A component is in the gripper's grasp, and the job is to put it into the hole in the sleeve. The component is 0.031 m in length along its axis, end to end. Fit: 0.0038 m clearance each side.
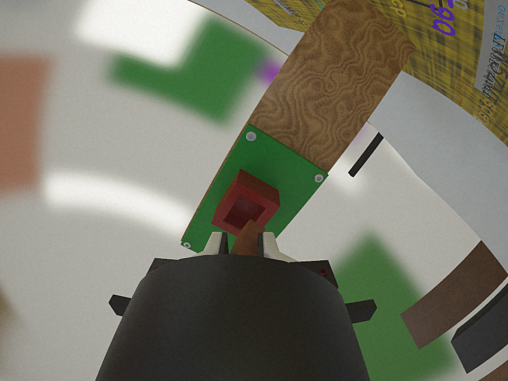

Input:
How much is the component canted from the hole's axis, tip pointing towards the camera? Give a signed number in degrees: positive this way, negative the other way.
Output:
1

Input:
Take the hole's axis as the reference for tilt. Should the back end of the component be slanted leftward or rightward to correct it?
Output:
It should be slanted rightward.

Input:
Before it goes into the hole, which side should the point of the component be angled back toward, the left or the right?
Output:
It should be angled back toward the left.
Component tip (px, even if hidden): [251, 230]

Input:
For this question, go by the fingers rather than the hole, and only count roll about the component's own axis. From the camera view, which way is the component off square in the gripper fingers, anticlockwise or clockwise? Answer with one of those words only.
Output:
clockwise

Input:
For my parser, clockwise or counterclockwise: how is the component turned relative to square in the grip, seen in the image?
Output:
clockwise
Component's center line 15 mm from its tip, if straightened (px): [249, 247]

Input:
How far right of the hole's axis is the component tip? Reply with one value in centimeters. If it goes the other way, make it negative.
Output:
0.53

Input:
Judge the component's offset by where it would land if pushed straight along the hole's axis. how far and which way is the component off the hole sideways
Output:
5.3 mm right
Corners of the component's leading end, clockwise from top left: [250, 219], [263, 227], [251, 241], [239, 233]
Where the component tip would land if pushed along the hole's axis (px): [252, 220]

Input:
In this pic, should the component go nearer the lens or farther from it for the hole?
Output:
Nearer

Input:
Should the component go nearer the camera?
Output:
Yes
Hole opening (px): [244, 215]
